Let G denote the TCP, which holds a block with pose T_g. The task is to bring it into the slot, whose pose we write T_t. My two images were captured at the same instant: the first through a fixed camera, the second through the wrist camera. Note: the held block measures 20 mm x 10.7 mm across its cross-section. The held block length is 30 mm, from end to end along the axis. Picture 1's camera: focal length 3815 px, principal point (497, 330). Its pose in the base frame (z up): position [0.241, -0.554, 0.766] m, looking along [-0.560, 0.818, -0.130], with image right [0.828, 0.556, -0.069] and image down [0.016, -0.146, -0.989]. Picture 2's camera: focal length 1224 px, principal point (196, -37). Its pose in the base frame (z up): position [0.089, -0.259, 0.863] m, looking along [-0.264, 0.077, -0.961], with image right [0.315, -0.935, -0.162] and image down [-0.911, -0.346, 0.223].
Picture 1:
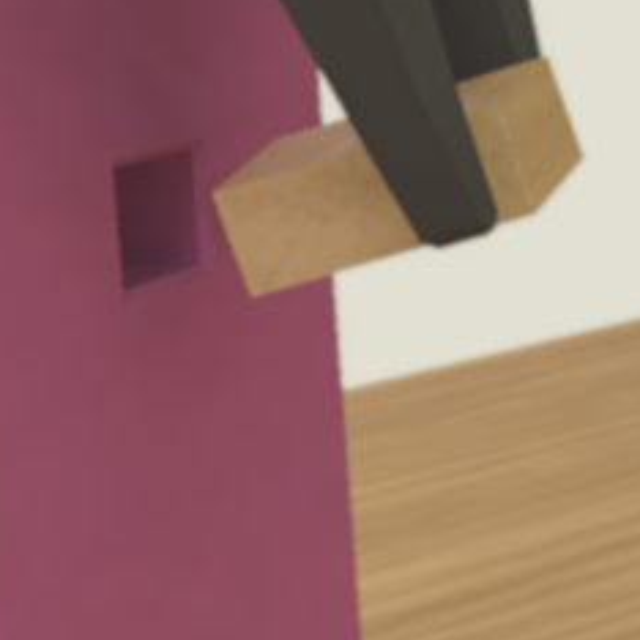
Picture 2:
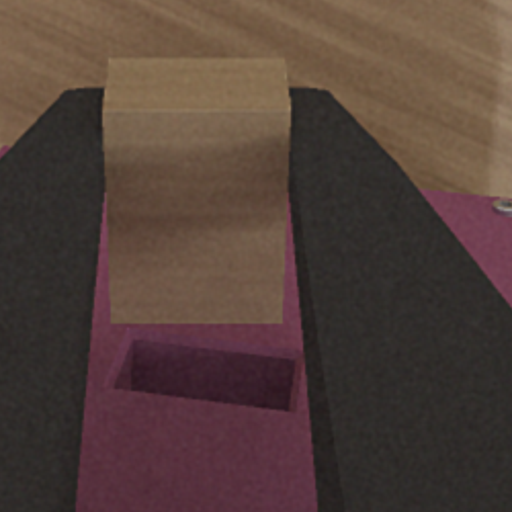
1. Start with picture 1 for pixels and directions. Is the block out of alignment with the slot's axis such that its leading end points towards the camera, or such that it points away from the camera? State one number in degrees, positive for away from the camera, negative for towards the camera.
1
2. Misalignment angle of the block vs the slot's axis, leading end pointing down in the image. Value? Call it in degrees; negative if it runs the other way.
13
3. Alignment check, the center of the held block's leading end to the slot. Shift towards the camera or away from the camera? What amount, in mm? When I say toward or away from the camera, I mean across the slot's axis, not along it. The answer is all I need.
towards, 1.8 mm
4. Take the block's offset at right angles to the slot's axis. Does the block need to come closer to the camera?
Yes.
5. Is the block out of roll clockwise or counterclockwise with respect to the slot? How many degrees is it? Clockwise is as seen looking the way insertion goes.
counterclockwise, 10 degrees
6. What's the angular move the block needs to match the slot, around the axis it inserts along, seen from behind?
10 degrees clockwise
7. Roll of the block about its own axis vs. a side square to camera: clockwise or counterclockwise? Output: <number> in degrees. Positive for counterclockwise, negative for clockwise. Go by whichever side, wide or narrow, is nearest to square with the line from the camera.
10
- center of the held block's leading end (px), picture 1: (262, 217)
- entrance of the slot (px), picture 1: (164, 218)
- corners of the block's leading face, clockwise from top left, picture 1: (211, 193), (274, 139), (311, 239), (250, 297)
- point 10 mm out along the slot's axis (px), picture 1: (259, 214)
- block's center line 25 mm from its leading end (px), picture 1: (496, 147)
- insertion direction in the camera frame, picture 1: [-0.95, 0.03, 0.31]
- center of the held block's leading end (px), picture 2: (196, 292)
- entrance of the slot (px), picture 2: (206, 367)
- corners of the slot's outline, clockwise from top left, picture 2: (132, 332), (296, 353), (288, 406), (111, 383)
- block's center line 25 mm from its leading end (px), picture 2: (196, 119)
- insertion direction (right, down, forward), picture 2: [-0.04, 0.97, 0.23]
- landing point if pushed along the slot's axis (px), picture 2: (193, 364)
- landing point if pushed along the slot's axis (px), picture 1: (171, 220)
